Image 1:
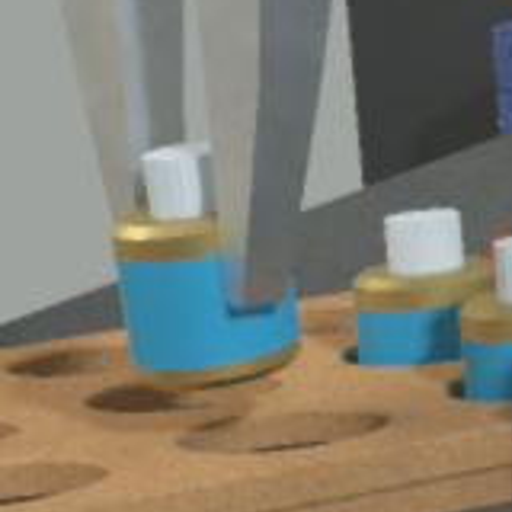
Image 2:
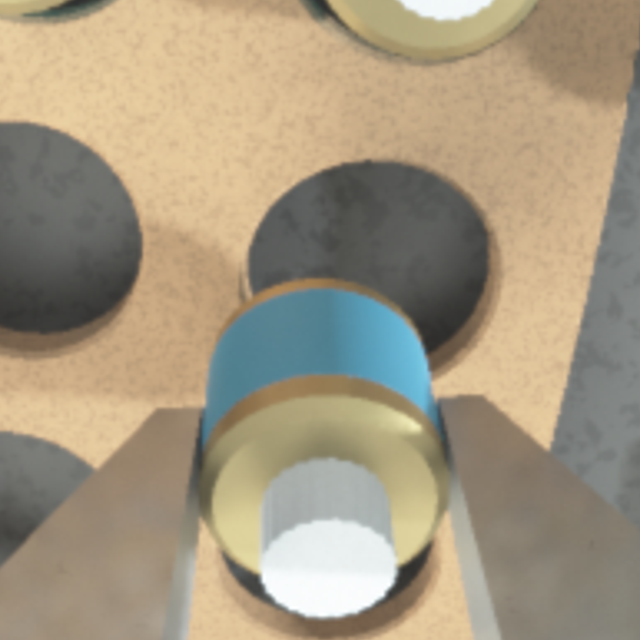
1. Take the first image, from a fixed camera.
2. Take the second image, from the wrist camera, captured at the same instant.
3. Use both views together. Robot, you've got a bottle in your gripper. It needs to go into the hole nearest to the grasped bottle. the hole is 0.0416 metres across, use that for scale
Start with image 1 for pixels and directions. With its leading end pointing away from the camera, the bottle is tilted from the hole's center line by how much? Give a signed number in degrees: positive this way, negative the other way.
3
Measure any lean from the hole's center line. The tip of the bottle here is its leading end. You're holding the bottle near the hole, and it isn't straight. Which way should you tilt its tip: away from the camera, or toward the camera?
toward
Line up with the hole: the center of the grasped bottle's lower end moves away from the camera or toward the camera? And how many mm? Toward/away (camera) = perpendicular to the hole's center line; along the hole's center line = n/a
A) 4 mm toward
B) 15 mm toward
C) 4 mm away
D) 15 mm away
A
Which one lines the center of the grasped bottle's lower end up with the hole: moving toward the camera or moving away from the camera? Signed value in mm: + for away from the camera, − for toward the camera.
-4
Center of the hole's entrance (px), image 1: [284, 428]
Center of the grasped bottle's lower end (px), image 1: [220, 369]
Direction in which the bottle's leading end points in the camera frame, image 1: [0.12, 0.98, 0.17]
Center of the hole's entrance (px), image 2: [371, 282]
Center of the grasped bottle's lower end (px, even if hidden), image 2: [316, 365]
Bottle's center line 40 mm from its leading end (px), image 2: [326, 537]
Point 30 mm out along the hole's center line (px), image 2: [381, 371]
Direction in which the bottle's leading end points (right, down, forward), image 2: [-0.02, -0.41, 0.91]
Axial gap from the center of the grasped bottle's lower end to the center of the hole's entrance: 13 mm
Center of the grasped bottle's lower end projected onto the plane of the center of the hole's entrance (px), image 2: [316, 329]
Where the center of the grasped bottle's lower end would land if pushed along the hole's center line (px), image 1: [226, 431]
